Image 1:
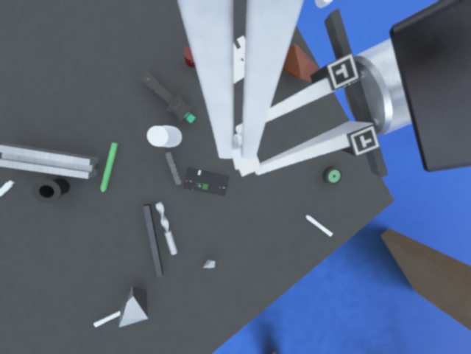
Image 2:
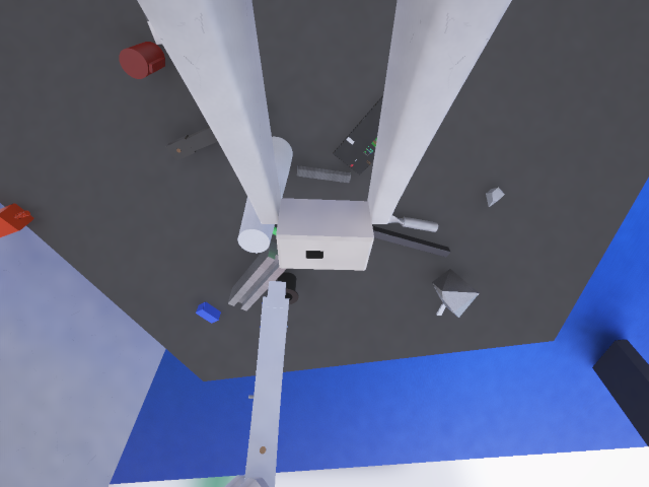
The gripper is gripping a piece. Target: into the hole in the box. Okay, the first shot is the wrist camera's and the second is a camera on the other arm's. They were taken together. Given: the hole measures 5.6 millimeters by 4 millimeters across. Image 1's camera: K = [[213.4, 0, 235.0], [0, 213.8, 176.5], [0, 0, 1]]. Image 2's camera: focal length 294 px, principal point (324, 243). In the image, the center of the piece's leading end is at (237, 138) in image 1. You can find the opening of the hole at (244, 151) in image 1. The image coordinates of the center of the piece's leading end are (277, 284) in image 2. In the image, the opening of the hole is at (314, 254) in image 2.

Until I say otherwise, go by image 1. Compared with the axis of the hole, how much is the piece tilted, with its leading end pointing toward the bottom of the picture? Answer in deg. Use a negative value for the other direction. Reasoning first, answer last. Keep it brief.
Leading end at (237, 138)
50 mm back along its center line: (237, 149)
If it were straight, that would be at (246, 144)
The difference has a component of 4.8 px toward the bottom of the picture
At about 2.15 px/mm, that's 4.8 / 2.15 = 2.2 mm
Its rear end leans asin(2.2 / 50) = 3° that way, so its leading end points toward the top of the picture
Answer: -3
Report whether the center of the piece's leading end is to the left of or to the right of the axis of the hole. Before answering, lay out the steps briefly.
Leading end at (237, 138), hole at (244, 151)
Gap along the axis ≈ 10.3 mm
Pushed straight in, it lands at (236, 138)
Its miss has a component of 7.5 px to the left
Scale that way ≈ 1.33 px/mm
Offset = 7.5 / 1.33 = 5.6 mm
Answer: Left
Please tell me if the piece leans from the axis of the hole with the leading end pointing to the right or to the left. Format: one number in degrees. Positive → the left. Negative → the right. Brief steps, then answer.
Leading end at (237, 138)
50 mm back along its center line: (237, 149)
If it were straight, that would be at (246, 144)
The difference has a component of 8.8 px to the left
At about 2.13 px/mm, that's 8.8 / 2.13 = 4.1 mm
Its rear end leans asin(4.1 / 50) = 5° that way, so its leading end points to the right
Answer: -5
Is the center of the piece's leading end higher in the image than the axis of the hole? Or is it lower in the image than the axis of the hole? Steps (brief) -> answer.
Leading end at (237, 138), hole at (244, 151)
Gap along the axis ≈ 10.3 mm
Pushed straight in, it lands at (236, 138)
Its miss has a component of 13.0 px toward the top of the picture
Scale that way ≈ 1.35 px/mm
Offset = 13.0 / 1.35 = 9.6 mm
Answer: Higher
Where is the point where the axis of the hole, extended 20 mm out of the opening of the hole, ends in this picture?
(247, 154)
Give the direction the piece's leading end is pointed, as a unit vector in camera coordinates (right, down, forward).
[0.01, -0.27, 0.96]
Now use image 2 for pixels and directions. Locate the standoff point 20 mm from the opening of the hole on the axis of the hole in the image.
(313, 311)
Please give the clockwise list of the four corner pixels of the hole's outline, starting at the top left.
(305, 250), (323, 250), (323, 258), (305, 258)
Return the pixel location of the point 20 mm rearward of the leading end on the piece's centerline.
(271, 352)
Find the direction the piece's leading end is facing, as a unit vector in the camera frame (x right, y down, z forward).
[-0.02, -0.81, 0.59]
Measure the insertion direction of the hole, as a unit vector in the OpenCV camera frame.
[-0.01, -0.75, 0.66]
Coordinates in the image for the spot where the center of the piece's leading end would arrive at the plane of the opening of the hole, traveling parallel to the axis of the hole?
(280, 256)
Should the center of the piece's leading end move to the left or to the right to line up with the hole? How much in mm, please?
Right, 10.9 mm
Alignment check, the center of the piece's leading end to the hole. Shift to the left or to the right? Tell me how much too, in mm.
Right, 10.9 mm
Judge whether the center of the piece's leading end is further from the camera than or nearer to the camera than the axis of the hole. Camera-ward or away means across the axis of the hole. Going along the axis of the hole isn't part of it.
Further
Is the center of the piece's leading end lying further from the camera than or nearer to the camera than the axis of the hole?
Further
